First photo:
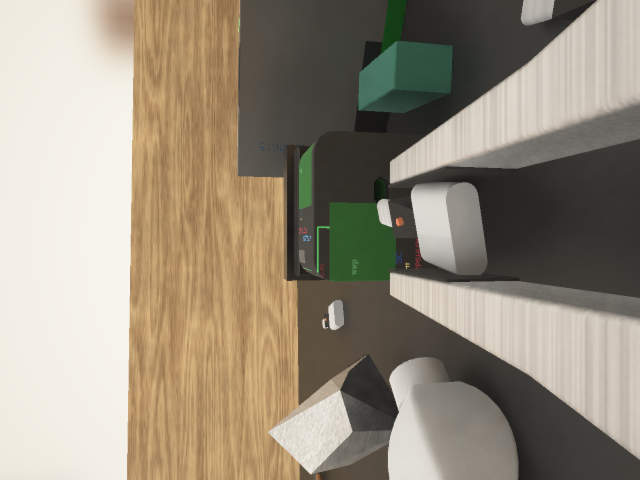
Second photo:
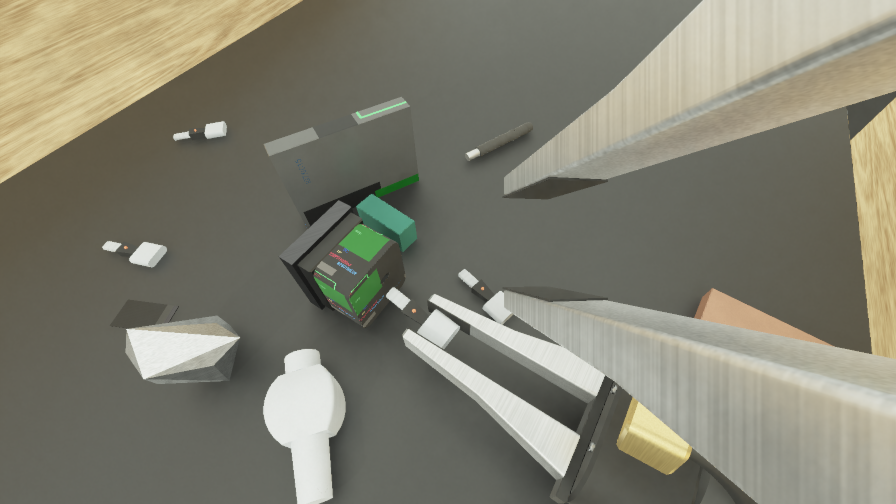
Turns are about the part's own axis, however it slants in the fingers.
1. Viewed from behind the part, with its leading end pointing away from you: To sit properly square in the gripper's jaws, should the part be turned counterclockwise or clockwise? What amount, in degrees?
Clockwise, 13°

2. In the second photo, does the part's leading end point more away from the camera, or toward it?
Away
